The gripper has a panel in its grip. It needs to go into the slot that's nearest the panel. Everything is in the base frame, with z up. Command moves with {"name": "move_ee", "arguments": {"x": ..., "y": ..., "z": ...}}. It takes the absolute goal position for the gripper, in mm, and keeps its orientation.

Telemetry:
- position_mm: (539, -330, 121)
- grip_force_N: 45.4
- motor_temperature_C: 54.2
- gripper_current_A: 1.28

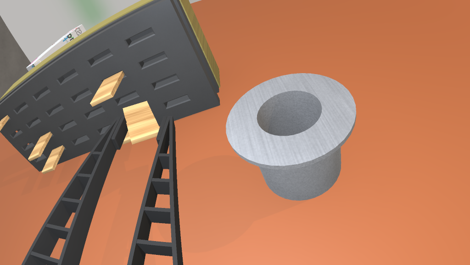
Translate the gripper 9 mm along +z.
{"name": "move_ee", "arguments": {"x": 539, "y": -330, "z": 130}}
